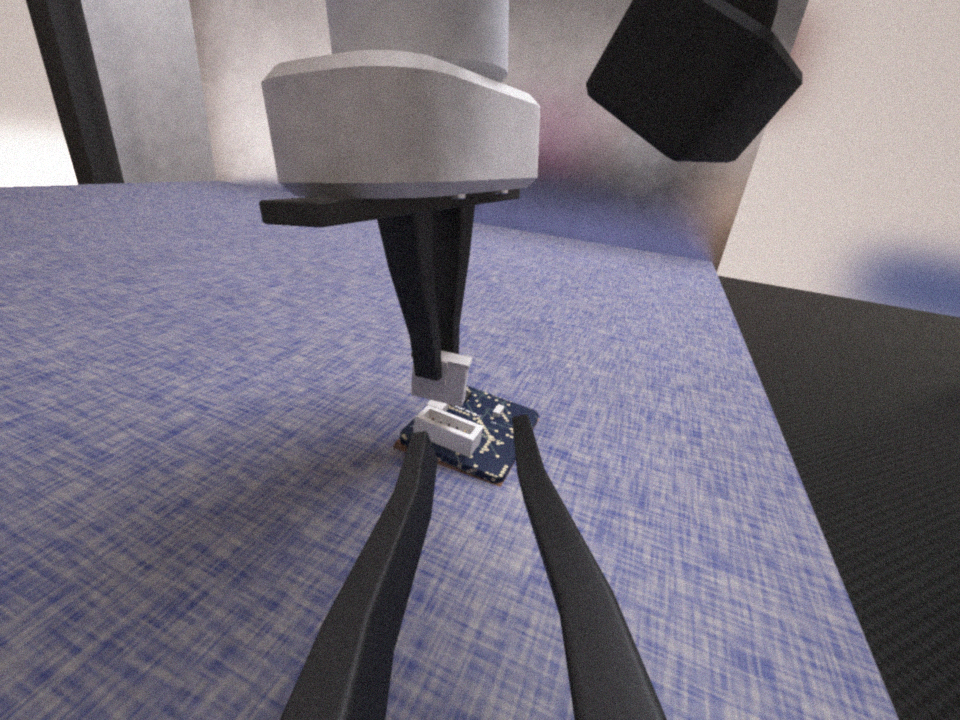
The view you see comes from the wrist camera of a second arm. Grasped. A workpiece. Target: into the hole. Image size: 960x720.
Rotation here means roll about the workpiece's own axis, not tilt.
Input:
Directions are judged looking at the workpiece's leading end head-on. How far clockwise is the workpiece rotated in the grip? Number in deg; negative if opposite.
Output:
15

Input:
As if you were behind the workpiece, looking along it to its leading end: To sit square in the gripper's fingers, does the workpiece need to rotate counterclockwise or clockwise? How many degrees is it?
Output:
15 deg clockwise

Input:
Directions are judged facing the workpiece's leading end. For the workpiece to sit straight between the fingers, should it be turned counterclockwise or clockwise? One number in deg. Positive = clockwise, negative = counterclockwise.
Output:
-15
